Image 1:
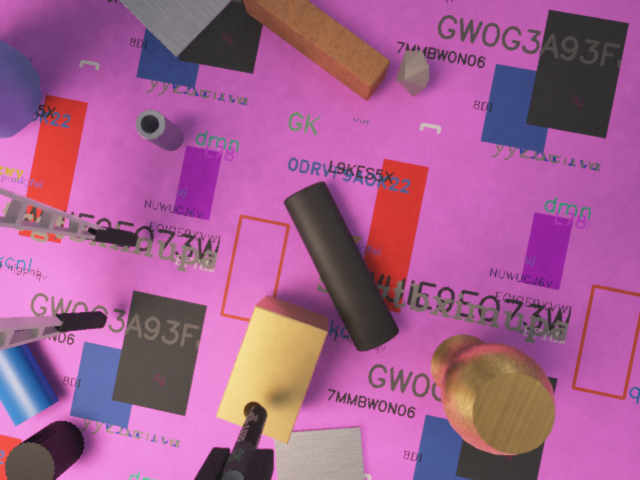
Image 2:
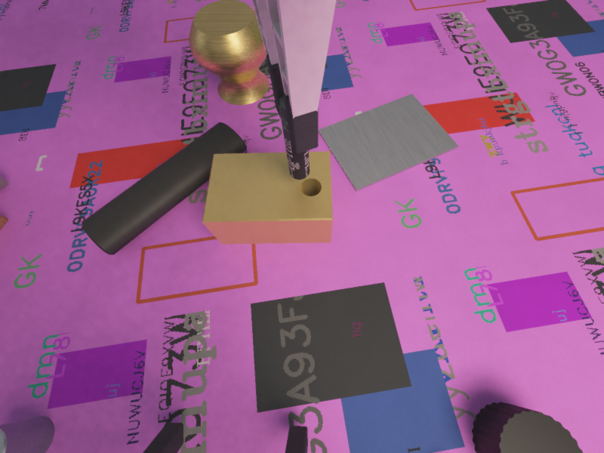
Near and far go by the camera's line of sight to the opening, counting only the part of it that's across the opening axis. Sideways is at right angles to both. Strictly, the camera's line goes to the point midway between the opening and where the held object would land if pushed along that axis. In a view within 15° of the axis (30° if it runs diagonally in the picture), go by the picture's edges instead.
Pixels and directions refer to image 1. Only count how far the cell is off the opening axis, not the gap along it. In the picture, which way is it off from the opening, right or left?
right

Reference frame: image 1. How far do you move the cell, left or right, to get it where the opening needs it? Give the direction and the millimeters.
3.0 mm left

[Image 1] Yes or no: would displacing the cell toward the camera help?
No

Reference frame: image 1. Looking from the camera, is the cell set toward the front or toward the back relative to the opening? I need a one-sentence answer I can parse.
It is set toward the front.

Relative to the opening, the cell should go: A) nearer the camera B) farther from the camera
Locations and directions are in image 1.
B
